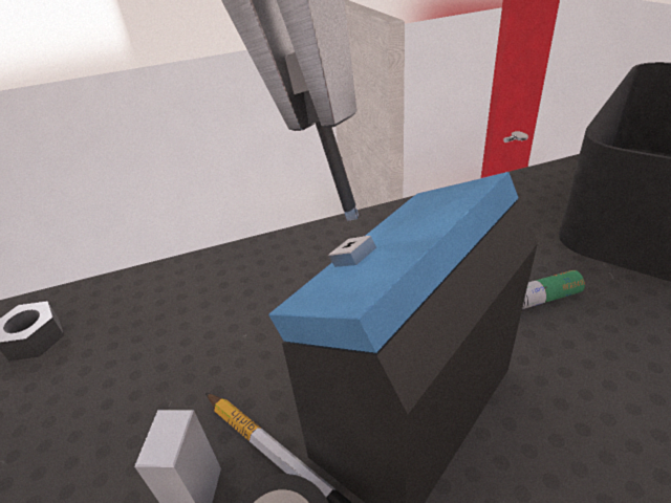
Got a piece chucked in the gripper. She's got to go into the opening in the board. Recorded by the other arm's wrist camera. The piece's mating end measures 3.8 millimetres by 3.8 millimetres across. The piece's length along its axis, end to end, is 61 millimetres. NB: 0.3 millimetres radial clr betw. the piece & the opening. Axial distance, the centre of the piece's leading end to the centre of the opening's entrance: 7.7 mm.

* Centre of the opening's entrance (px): (349, 244)
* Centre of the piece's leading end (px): (352, 217)

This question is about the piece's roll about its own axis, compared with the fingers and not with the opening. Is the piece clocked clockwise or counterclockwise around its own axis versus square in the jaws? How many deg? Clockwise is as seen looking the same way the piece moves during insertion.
Can't tell exactly from this view: probably between 17.0° counterclockwise and 67.0° counterclockwise. A closer look or another angle would help.
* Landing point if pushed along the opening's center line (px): (361, 235)

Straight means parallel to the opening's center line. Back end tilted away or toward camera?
toward

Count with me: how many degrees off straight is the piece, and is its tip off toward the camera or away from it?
10.7 degrees, away from the camera.
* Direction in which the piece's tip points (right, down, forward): [0.30, 0.85, 0.45]

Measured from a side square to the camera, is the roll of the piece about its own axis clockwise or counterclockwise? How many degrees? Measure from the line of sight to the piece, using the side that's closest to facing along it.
Unclear from this view: probably between 53.0° clockwise and 3.0° clockwise. I'd look again from closer, or from another side.
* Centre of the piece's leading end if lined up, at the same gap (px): (340, 227)
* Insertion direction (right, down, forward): [0.44, 0.86, 0.27]

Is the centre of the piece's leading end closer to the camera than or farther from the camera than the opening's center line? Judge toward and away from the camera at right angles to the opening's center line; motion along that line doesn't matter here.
Farther
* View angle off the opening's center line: 74.3°

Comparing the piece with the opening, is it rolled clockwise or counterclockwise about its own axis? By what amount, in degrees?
Hard to tell from this view: probably between 7.0° counterclockwise and 57.0° counterclockwise. I'd look again from closer, or from another side.

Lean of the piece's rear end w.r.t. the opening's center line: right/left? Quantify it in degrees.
7.5° right

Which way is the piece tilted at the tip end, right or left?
Left
